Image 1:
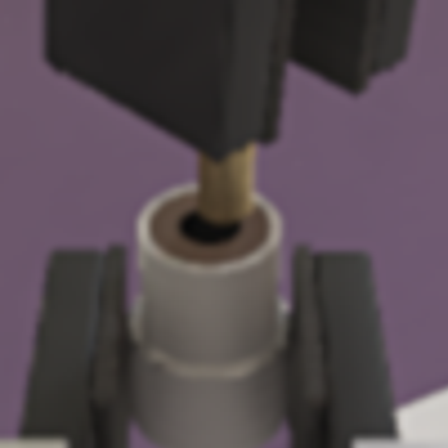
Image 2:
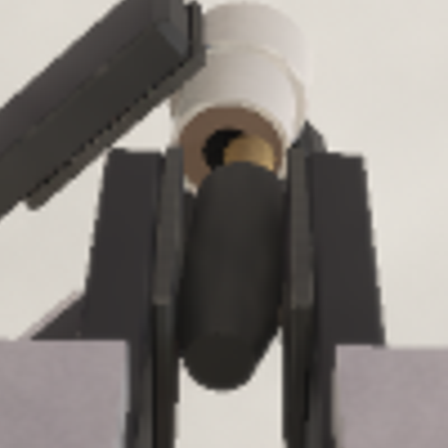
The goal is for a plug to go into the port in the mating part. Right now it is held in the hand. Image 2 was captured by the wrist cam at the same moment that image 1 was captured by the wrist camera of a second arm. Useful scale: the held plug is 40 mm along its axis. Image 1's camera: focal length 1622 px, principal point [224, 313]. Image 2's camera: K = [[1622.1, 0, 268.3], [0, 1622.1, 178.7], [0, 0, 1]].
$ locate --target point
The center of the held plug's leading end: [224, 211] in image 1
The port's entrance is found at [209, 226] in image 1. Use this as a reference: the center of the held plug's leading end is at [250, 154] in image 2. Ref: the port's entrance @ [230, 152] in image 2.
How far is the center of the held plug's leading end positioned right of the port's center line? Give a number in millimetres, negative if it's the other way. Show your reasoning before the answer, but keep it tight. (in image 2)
Tip at [250, 154], port at [230, 152]
Gap along the axis ≈ 0.4 mm
Pushed straight in, it lands at [250, 152]
Its miss has a component of 20.3 px right
Scale that way ≈ 8.9 px/mm
Offset = 20.3 / 8.9 = 2.3 mm
Final answer: 2.3

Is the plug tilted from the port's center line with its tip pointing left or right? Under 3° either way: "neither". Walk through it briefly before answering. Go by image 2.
Tip at [250, 154]
30 mm back along its center line: [228, 301]
If it were straight, that would be at [228, 301]
The difference has a component of 0.0 px left
At about 10.42 px/mm, that's 0.0 / 10.42 = 0.0 mm
Its back end leans asin(0.0 / 30) = 0° that way
Final answer: neither
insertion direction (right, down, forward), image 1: [-0.01, 0.75, 0.66]
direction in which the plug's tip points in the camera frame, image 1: [-0.01, 0.75, 0.66]
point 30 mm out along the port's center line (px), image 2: [205, 299]
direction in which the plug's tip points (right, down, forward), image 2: [0.06, -0.49, 0.87]
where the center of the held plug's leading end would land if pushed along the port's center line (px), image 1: [224, 214]
